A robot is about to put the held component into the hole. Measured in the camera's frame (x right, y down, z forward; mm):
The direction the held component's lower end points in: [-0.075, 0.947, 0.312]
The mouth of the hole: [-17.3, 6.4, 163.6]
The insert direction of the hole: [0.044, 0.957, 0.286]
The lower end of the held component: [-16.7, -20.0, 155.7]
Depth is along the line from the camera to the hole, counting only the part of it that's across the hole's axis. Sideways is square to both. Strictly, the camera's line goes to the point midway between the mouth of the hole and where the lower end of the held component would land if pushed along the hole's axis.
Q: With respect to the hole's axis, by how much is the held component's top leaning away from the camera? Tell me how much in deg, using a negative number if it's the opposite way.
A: -2
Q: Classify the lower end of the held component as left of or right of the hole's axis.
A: Right
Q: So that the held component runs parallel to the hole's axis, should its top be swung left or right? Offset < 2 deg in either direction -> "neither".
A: Left
